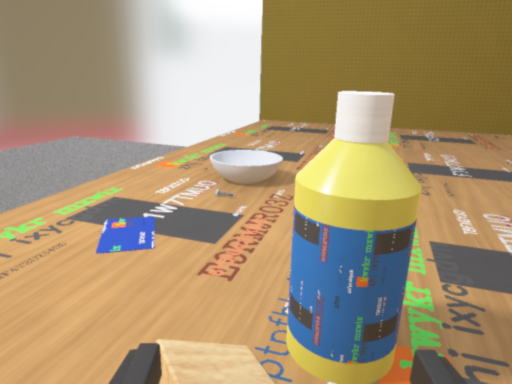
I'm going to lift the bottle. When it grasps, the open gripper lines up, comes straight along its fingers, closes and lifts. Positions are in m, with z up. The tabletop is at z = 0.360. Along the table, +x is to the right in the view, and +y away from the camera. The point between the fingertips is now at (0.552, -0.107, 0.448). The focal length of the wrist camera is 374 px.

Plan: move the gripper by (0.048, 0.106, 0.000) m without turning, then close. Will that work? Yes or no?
Yes
